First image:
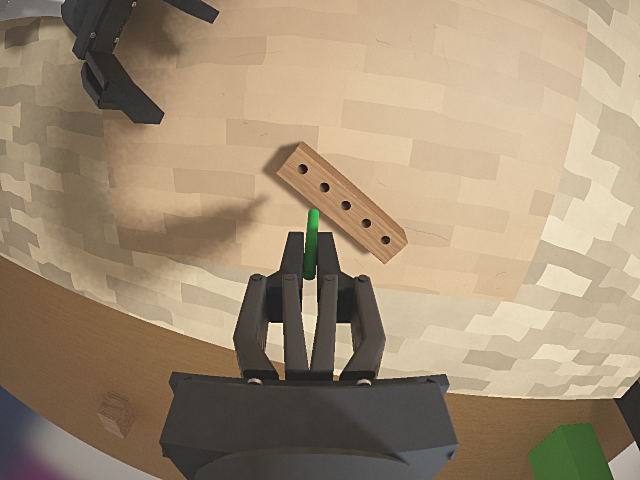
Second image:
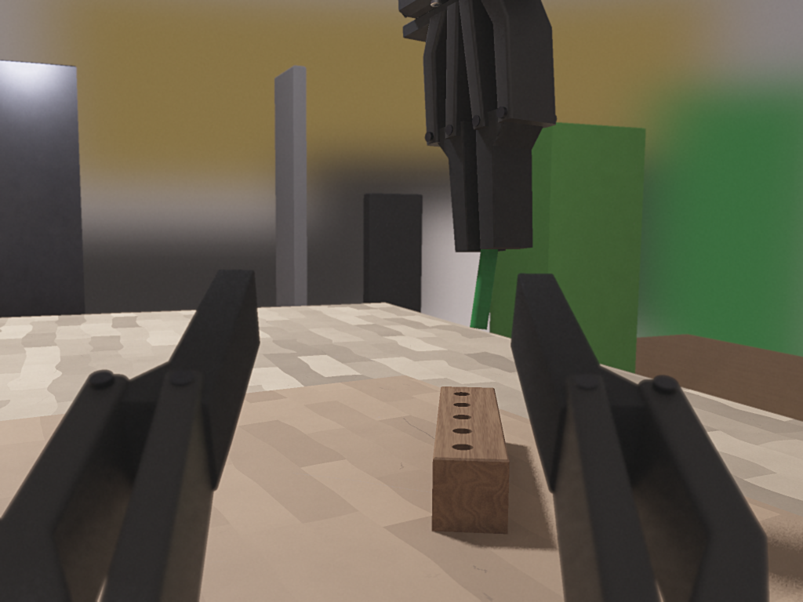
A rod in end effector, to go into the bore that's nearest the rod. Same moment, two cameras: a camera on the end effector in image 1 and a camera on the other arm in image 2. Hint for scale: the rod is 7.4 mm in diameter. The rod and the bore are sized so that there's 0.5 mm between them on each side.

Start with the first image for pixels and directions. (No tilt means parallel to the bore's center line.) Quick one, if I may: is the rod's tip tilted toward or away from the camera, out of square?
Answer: Toward
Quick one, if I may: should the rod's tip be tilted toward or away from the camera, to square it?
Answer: Away
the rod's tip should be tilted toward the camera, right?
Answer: no
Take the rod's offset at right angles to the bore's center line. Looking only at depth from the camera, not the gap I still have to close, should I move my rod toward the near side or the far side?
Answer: Toward the near side.
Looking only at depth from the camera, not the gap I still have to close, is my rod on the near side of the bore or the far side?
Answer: It's on the far side.
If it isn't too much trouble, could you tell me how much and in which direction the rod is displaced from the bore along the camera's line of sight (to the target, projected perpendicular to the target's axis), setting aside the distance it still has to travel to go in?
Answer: 5.5 mm away from the camera
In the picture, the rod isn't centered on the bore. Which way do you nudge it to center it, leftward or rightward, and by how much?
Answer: Rightward, 2.2 mm
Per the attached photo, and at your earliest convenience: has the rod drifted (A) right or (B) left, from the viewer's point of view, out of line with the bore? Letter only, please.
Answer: B
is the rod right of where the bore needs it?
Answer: no
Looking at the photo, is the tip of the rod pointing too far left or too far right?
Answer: It's pointing too far left.
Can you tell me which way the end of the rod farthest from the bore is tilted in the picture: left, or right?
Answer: Right
